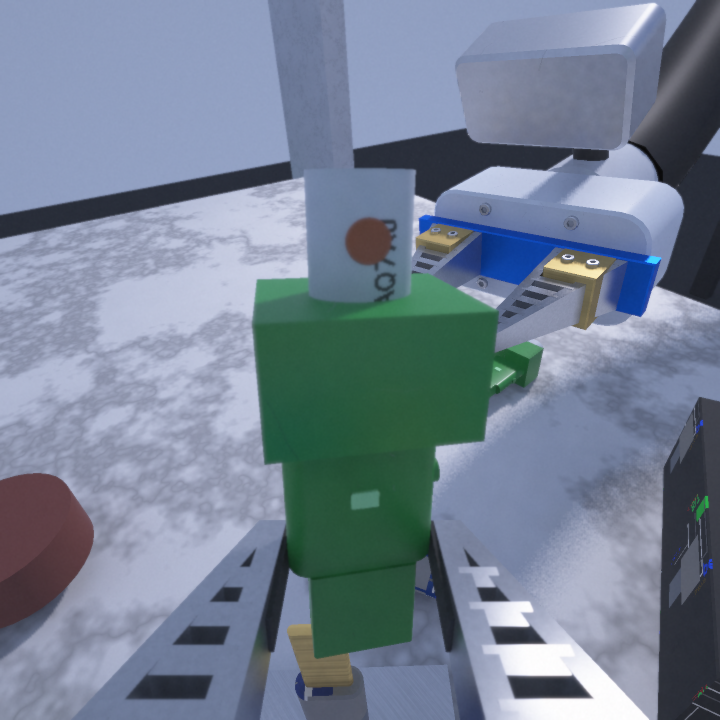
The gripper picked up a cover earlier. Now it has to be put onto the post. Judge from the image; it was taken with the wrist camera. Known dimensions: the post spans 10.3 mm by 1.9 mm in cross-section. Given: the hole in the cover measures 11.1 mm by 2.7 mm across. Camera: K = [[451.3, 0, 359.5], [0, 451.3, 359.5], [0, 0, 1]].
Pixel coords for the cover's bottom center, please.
(360, 629)

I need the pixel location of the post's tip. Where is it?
(315, 629)

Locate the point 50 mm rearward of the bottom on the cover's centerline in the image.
(360, 351)

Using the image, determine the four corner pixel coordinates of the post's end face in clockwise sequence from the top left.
(288, 624), (343, 622), (343, 634), (286, 636)

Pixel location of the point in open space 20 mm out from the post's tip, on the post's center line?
(300, 569)

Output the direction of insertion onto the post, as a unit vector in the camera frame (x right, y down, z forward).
[0.06, 0.81, 0.59]

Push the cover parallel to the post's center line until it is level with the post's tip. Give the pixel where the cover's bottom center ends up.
(361, 640)

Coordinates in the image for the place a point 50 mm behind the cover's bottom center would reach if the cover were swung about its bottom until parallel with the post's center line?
(331, 410)

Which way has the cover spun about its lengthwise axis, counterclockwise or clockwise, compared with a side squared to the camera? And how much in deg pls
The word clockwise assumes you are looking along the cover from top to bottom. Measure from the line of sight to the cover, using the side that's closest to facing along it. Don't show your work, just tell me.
counterclockwise, 11°

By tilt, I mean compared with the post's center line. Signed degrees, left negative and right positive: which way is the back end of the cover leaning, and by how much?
+7°

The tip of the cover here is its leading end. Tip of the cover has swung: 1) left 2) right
1

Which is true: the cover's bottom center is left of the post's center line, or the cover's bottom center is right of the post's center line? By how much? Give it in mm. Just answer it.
right, 7 mm

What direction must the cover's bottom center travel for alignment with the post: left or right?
left

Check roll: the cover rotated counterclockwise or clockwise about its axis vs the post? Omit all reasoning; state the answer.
counterclockwise

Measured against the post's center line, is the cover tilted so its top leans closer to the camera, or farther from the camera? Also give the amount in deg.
farther, 14°

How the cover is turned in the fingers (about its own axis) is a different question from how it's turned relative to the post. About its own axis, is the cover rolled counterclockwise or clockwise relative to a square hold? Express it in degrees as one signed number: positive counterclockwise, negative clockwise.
11

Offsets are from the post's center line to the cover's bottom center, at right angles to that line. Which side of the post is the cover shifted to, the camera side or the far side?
The camera side, 4 mm.
